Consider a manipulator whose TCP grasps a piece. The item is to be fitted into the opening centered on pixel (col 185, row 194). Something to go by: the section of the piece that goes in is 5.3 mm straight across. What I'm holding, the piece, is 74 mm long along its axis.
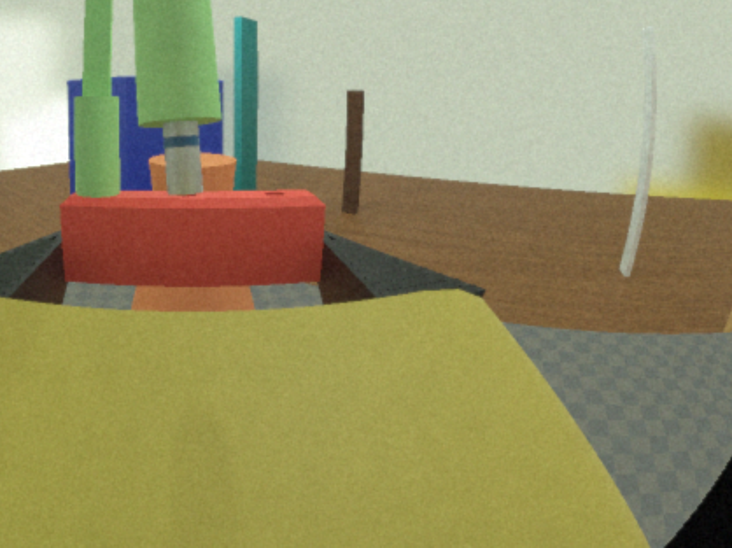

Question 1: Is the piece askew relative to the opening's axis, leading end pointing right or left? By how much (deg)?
Right, 4°
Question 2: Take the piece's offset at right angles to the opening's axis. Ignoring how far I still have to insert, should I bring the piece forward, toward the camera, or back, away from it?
I should bring it back.
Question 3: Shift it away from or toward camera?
Away
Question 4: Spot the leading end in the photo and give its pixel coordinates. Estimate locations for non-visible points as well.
(185, 193)
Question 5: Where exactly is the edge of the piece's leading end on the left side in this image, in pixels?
(167, 194)
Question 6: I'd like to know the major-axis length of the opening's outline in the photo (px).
20 px
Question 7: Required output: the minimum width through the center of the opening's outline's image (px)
4 px
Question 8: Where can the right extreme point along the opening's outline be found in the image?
(196, 194)
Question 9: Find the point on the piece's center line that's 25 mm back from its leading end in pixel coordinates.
(173, 30)
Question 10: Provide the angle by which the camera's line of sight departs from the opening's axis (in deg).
79°
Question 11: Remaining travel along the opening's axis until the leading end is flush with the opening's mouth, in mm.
10 mm
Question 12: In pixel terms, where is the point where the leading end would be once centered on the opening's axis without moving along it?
(185, 159)
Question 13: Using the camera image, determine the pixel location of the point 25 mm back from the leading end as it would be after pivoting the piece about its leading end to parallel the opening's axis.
(185, 24)
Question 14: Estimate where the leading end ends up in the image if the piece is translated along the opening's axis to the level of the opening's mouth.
(185, 254)
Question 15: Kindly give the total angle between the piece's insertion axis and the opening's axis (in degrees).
8°
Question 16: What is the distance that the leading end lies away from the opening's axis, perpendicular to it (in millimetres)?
48 mm
